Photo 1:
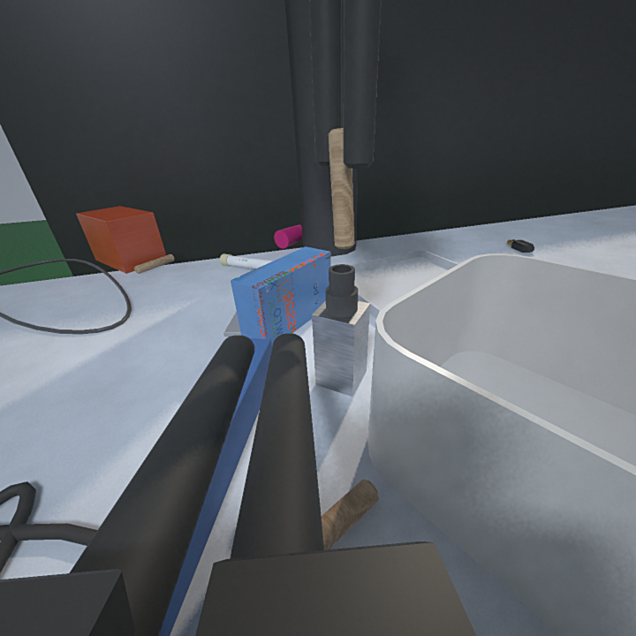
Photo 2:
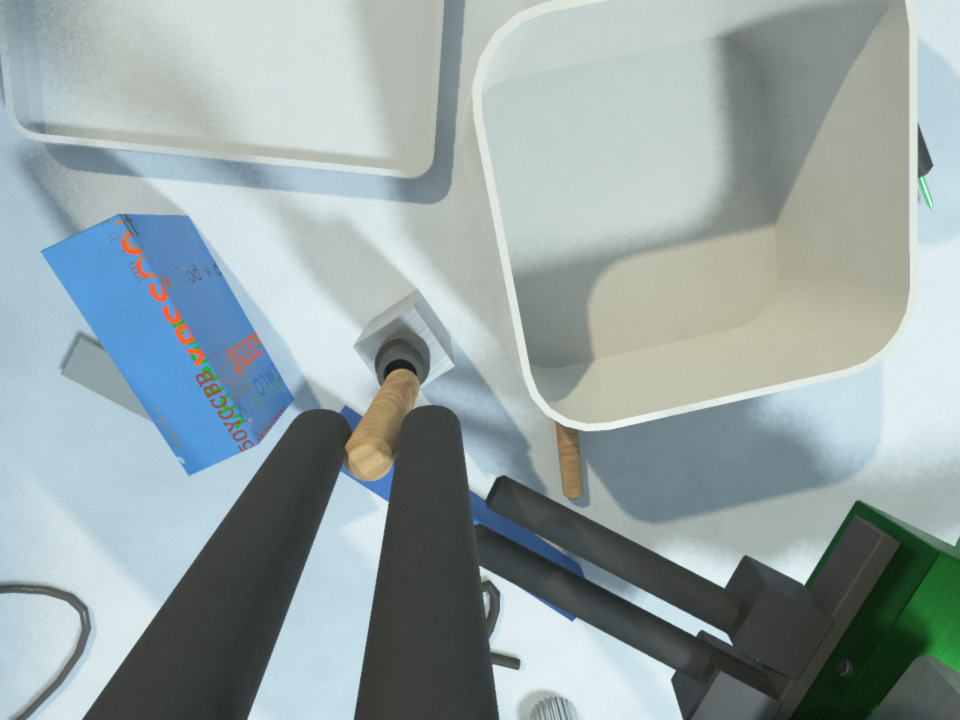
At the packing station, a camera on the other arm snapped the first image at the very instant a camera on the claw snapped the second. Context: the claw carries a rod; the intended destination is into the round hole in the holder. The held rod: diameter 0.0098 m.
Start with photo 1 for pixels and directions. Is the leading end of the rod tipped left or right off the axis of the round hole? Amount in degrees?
Right, 2.9°
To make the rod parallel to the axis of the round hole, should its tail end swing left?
No
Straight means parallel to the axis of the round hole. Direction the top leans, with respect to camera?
Away from the camera.
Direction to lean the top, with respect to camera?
Toward the camera.
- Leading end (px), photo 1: x=344, y=247
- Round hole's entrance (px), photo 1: x=341, y=269
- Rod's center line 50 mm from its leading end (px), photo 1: x=339, y=132
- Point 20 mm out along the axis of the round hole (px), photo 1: x=341, y=231
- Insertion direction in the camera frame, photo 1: [0.04, 0.87, 0.49]
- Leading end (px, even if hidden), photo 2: x=403, y=384
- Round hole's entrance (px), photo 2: x=400, y=375
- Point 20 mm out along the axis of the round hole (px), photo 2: x=395, y=395
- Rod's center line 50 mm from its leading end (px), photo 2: x=367, y=459
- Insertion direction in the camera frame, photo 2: [-0.08, -0.24, 0.97]
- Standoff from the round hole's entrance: 12.0 mm
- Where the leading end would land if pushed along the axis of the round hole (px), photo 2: x=405, y=373
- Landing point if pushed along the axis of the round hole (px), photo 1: x=344, y=269
